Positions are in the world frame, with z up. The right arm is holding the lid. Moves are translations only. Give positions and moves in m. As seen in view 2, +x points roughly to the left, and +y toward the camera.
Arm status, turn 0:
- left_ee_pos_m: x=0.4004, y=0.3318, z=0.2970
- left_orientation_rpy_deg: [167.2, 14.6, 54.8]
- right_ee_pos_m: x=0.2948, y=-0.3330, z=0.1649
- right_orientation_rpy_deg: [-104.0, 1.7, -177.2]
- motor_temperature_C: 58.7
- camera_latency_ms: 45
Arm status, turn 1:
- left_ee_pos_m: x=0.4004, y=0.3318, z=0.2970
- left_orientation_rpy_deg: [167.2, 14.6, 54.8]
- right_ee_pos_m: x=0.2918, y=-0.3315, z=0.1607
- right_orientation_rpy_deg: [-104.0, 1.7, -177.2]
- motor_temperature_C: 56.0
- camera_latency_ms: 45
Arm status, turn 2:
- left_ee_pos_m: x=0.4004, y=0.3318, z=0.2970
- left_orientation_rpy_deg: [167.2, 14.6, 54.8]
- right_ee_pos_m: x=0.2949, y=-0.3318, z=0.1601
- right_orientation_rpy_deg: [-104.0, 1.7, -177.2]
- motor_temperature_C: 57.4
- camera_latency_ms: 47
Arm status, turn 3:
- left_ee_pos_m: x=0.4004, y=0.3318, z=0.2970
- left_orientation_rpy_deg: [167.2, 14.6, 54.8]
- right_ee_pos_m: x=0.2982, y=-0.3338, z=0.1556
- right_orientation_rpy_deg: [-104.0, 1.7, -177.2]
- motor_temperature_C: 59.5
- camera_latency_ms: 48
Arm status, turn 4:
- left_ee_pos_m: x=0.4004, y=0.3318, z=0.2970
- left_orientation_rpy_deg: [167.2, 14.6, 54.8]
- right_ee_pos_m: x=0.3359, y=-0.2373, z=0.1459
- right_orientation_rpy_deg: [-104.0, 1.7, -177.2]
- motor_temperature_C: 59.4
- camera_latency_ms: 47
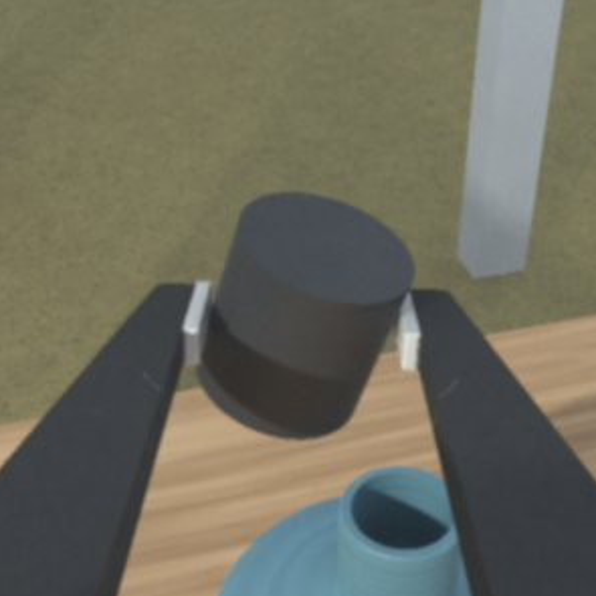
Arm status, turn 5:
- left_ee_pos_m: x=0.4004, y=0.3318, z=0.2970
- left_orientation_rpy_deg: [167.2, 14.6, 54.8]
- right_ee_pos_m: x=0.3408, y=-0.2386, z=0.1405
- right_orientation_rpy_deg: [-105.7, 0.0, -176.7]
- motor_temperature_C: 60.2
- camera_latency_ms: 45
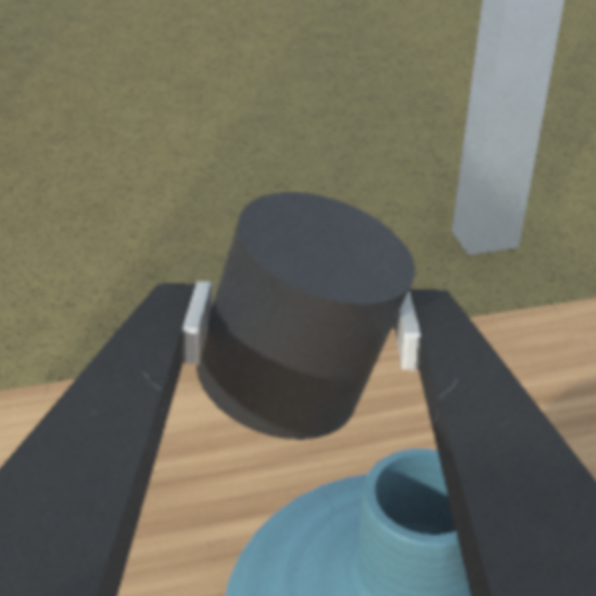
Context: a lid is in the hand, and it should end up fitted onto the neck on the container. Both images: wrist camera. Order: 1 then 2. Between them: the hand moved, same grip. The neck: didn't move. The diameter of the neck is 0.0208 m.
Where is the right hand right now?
x=0.3408, y=-0.2386, z=0.1405

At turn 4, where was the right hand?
x=0.3359, y=-0.2373, z=0.1459

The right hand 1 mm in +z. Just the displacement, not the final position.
x=0.0000, y=0.0000, z=0.0010
